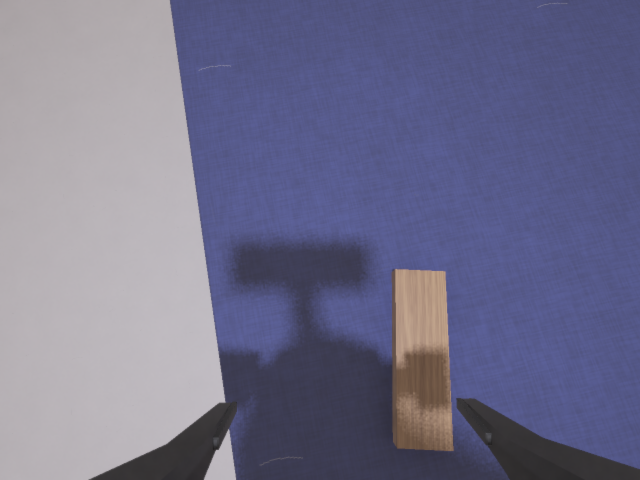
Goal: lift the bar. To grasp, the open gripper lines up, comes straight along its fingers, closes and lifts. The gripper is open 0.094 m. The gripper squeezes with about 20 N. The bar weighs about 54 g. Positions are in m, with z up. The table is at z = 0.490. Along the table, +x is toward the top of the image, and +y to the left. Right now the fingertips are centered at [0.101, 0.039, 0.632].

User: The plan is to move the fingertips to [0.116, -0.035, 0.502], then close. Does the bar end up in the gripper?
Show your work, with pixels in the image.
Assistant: Open fingertips: [368, 350] and [485, 348]
Their height above the table: 0.012 m
Way in: clear.
The fingers overlap it by 0.005 m from their tips.
Width at the pads: 0.042 m
Once gripped, the pads press on it head-on.
Weight: about 54 g
Center of mass: [419, 353]
The pads can hold that.
Answer: Yes

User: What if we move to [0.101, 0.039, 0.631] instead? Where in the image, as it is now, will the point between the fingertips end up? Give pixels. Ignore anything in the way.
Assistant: [345, 403]

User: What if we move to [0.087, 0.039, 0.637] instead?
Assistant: [347, 442]

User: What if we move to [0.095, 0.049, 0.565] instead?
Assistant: [323, 389]

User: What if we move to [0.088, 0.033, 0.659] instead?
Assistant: [368, 460]

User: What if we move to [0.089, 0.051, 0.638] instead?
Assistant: [317, 437]

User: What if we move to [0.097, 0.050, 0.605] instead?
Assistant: [321, 400]
